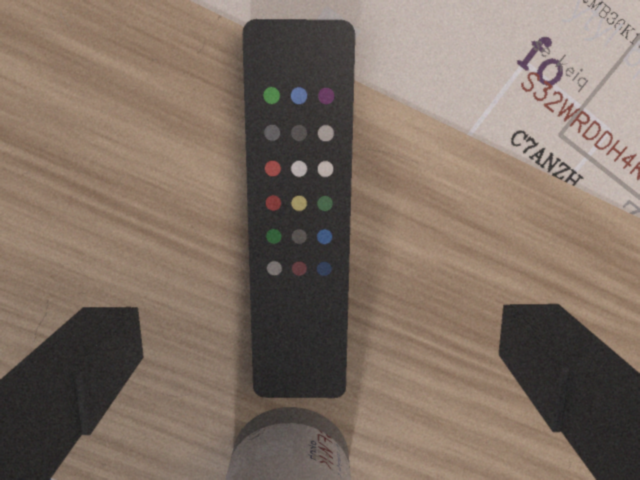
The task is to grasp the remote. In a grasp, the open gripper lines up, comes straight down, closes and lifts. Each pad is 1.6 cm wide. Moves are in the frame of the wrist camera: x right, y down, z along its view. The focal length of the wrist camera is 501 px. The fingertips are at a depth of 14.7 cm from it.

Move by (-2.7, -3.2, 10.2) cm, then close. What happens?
It's held firmly, and lifts cleanly.

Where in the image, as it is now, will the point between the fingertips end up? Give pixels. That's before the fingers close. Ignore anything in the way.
(266, 228)

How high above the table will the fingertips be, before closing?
0.8 cm
